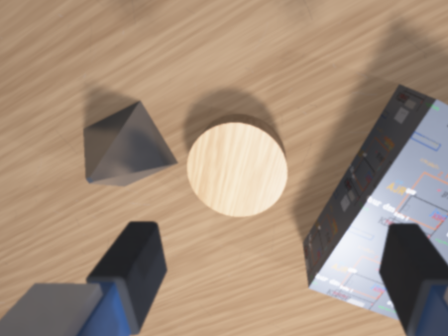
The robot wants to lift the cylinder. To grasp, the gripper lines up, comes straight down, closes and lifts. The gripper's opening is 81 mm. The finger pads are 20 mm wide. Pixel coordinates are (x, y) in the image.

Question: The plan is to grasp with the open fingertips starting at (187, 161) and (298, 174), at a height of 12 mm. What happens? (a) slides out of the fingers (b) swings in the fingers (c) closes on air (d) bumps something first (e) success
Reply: e
